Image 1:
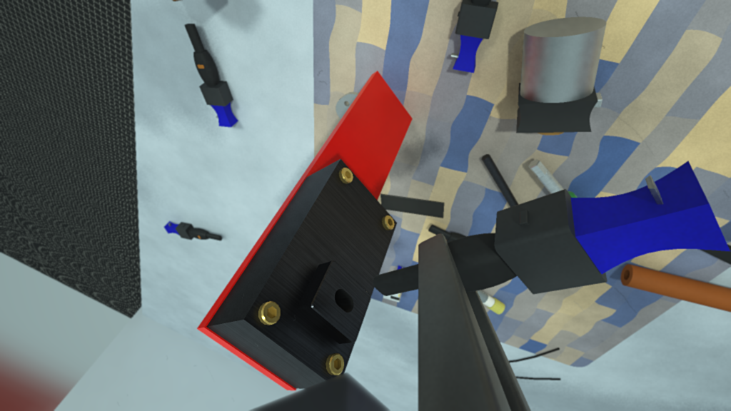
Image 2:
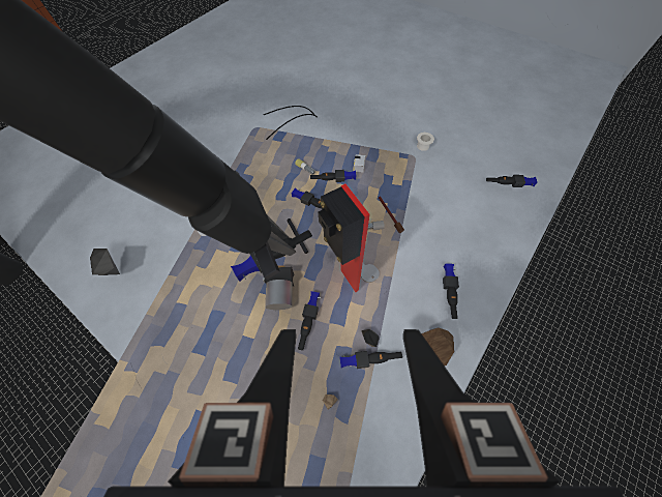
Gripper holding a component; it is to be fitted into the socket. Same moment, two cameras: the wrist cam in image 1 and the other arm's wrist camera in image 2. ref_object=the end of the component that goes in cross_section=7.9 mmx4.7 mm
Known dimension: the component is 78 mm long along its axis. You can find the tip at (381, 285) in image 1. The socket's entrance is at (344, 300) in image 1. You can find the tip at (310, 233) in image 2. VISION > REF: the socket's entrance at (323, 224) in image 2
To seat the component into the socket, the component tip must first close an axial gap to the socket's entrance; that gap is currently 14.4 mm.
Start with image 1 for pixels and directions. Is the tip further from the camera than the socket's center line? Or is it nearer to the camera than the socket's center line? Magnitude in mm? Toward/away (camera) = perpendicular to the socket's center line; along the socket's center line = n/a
Further, 2.8 mm
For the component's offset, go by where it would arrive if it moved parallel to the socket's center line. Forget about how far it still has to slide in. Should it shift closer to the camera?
Yes
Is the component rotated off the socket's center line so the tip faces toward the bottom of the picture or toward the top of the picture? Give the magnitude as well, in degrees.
Down, 1°
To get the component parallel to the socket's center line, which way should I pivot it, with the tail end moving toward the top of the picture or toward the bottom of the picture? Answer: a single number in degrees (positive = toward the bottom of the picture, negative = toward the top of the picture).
1
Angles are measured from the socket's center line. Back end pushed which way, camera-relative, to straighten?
Away from the camera.
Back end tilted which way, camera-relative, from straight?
Toward the camera.
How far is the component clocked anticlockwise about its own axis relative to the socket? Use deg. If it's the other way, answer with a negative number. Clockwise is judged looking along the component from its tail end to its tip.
2
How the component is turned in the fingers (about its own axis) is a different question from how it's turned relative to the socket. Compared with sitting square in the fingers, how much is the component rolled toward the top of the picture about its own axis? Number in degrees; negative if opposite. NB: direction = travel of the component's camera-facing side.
-2
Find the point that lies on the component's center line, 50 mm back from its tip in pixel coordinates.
(543, 245)
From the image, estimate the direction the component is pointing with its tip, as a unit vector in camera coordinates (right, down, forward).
[-0.70, 0.32, 0.64]
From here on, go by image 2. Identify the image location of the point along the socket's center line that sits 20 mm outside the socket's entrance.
(305, 234)
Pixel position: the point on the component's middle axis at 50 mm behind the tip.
(263, 258)
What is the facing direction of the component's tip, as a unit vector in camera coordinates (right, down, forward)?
[0.84, -0.48, 0.24]
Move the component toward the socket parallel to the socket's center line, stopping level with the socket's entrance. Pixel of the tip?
(323, 226)
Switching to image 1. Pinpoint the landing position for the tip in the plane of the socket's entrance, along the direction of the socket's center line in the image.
(349, 292)
